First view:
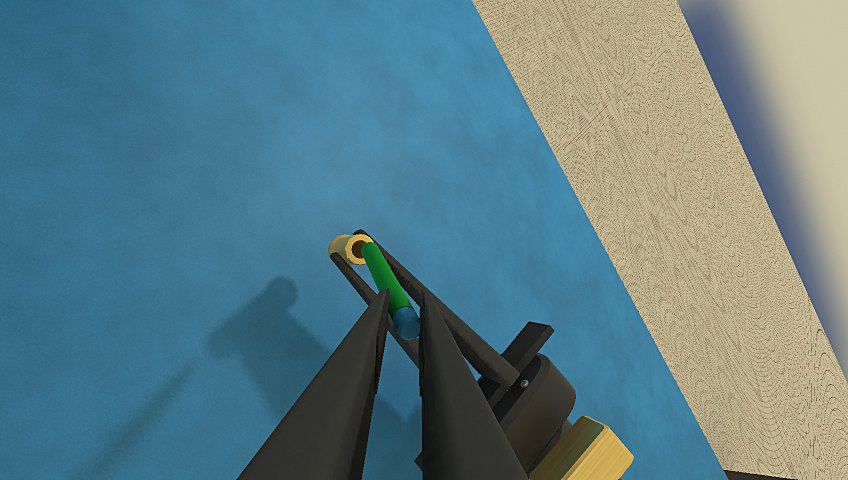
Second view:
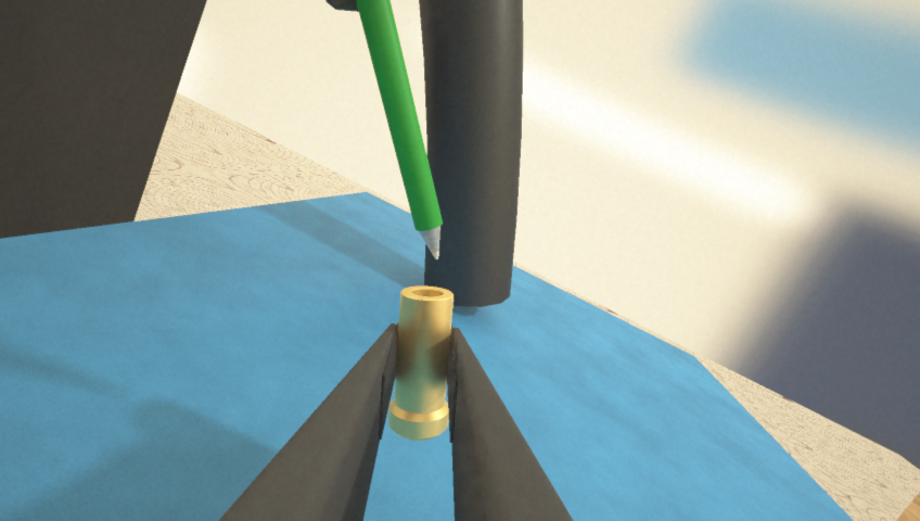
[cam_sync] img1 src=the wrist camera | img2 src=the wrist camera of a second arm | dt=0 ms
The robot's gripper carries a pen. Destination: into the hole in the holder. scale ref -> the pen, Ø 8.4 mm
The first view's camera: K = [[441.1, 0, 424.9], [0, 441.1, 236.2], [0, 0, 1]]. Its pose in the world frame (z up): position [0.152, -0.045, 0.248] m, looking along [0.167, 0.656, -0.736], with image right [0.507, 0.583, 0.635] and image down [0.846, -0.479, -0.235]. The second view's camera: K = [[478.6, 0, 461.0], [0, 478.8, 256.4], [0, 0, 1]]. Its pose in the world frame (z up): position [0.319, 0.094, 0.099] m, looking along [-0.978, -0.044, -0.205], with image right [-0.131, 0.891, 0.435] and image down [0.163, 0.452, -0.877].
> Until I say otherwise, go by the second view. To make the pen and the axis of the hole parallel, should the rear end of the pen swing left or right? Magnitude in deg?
Right, 17°
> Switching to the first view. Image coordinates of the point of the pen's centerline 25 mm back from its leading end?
(375, 260)
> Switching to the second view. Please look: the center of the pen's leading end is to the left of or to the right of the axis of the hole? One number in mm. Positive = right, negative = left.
2
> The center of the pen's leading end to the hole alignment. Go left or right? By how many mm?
Left, 2 mm
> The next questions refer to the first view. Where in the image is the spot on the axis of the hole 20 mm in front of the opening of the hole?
(370, 248)
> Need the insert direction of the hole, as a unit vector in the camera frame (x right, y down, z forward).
[-0.38, 0.04, 0.92]
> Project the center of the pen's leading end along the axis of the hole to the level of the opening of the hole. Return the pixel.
(361, 243)
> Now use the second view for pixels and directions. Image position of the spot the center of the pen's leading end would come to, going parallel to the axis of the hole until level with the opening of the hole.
(434, 291)
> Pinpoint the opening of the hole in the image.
(427, 292)
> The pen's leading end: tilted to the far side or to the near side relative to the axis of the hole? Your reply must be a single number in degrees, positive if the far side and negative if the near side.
12
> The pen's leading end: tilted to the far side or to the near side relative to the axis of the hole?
Far side
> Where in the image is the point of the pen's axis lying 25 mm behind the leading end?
(417, 180)
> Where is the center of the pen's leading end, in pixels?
(437, 258)
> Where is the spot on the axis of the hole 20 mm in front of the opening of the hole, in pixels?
(431, 227)
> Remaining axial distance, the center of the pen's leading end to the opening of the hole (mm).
10 mm
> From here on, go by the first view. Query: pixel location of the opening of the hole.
(360, 249)
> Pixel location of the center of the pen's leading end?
(366, 243)
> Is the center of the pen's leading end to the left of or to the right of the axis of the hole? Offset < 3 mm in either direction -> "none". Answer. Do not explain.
none
